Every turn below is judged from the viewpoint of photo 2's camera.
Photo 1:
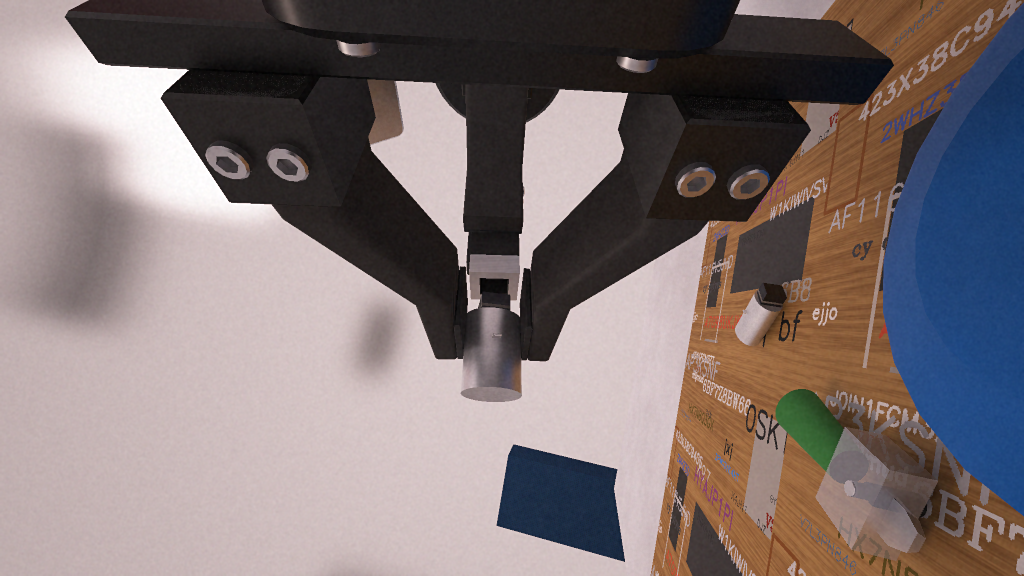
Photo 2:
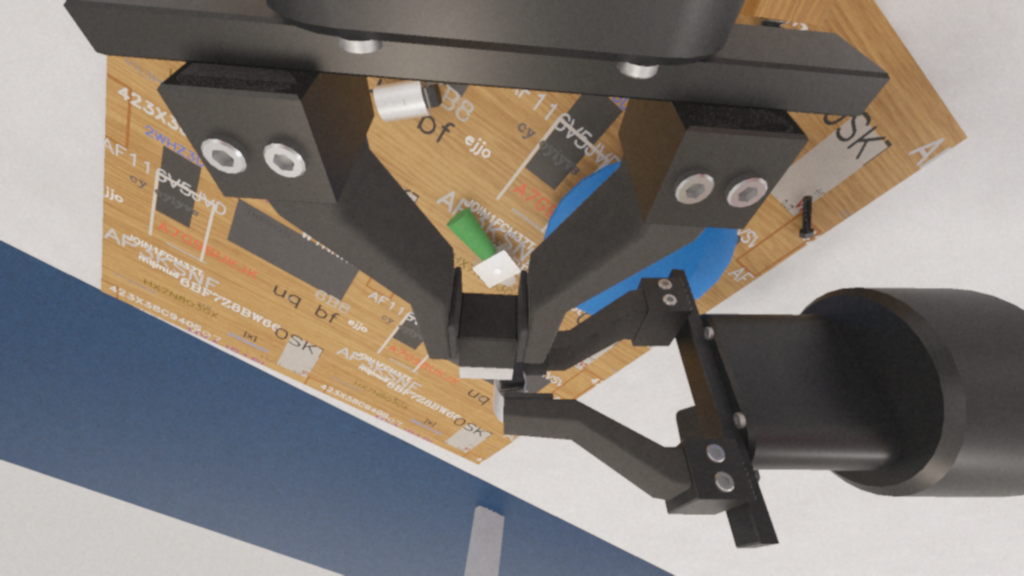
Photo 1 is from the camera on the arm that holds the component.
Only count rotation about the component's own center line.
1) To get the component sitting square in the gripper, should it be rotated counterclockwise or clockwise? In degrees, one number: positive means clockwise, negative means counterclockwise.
10

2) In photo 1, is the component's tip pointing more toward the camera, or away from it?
Away

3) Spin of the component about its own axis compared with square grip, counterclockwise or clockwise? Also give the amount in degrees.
Counterclockwise, 10°
